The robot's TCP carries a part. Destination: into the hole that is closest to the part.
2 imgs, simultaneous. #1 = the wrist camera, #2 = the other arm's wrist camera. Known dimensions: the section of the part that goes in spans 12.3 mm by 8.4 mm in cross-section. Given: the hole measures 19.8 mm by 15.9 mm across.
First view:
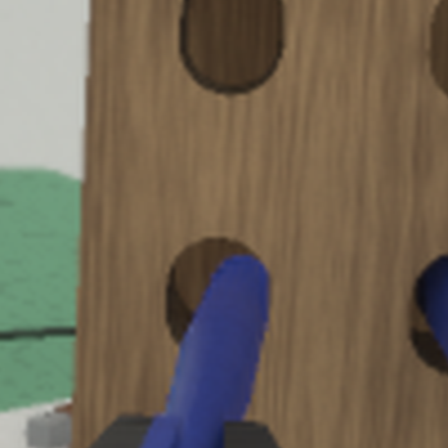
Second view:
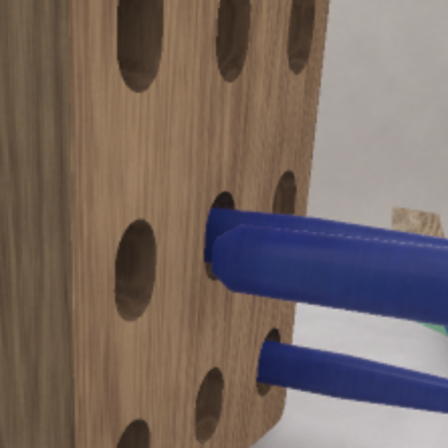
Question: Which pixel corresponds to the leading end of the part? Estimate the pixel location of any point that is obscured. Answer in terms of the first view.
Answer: (242, 292)
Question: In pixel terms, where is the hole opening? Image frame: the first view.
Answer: (217, 300)
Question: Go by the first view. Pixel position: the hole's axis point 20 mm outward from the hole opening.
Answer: (214, 324)
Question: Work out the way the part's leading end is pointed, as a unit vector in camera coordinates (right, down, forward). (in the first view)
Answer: [0.12, -0.13, 0.98]
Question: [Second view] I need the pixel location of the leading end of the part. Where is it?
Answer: (218, 255)
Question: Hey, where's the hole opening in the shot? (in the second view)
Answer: (135, 271)
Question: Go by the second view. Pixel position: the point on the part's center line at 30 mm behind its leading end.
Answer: (376, 277)
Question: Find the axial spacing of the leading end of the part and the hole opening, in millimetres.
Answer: 16 mm
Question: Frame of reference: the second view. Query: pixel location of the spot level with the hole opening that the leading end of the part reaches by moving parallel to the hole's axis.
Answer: (146, 246)
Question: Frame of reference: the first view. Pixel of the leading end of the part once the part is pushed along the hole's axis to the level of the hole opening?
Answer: (242, 275)
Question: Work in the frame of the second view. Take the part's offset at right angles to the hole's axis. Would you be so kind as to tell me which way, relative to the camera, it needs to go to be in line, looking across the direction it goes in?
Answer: Toward the camera
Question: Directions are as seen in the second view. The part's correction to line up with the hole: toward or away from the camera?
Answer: Toward
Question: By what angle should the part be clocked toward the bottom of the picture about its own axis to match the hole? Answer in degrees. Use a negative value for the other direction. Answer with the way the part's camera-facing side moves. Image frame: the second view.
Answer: -0.2
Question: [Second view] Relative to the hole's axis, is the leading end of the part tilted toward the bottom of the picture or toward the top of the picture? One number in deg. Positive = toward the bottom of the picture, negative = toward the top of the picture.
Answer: -0.7
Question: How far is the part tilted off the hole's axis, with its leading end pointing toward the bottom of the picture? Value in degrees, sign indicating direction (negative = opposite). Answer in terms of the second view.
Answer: -0.7
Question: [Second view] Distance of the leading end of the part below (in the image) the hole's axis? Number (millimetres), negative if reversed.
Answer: -5
